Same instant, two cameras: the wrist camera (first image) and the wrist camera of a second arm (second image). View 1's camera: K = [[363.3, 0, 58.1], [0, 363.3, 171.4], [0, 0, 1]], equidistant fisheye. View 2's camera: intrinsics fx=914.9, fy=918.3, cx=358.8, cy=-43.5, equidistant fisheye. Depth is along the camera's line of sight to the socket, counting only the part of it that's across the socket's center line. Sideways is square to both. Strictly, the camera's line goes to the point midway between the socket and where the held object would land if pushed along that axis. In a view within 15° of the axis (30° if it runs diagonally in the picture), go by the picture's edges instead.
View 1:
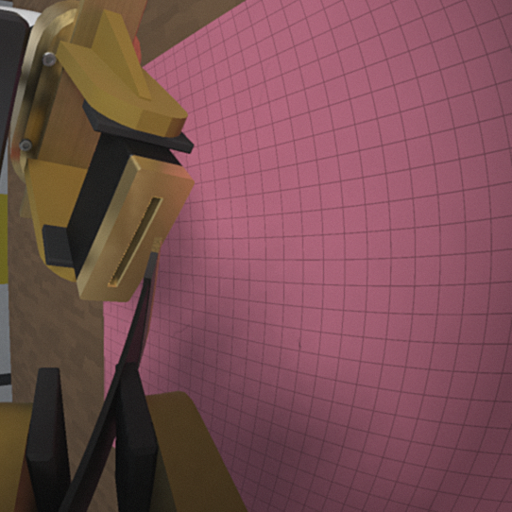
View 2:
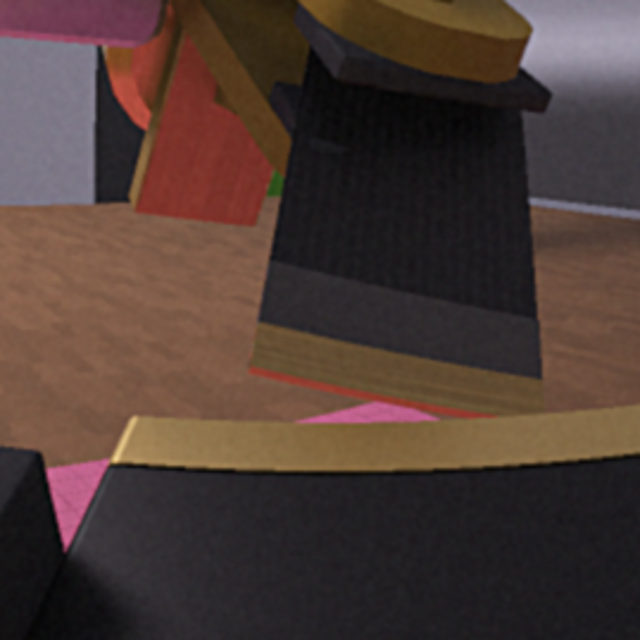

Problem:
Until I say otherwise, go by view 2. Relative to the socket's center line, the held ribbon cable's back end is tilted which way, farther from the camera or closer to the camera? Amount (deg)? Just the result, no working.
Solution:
Closer, 28.2°
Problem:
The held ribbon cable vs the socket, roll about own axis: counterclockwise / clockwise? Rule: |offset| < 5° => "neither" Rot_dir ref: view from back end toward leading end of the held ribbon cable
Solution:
Counterclockwise
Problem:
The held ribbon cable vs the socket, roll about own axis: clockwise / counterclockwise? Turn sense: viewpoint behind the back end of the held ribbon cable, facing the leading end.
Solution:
Counterclockwise
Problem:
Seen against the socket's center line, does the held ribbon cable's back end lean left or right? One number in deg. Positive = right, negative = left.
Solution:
3.7
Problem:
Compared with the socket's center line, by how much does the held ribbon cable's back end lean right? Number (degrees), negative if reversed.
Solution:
3.7
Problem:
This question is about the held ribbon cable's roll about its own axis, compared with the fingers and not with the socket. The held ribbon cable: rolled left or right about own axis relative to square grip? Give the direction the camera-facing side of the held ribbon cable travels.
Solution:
Left
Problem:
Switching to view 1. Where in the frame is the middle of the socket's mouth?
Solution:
[133, 246]
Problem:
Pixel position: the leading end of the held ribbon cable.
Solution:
[152, 289]
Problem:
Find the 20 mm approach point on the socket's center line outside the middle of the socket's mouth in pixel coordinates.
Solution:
[165, 326]
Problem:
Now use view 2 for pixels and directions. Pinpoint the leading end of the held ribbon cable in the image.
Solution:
[400, 402]
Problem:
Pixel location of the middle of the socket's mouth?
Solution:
[406, 499]
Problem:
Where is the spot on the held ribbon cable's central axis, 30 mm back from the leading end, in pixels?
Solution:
[414, 128]
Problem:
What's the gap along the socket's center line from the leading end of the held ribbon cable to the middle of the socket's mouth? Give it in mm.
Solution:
12.0 mm
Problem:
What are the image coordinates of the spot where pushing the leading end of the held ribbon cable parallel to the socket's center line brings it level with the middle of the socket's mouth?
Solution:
[402, 500]
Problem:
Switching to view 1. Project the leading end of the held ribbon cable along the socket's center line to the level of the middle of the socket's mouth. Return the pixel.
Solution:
[134, 245]
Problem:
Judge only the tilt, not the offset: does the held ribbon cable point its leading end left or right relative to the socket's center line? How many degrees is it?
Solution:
Right, 24.0°
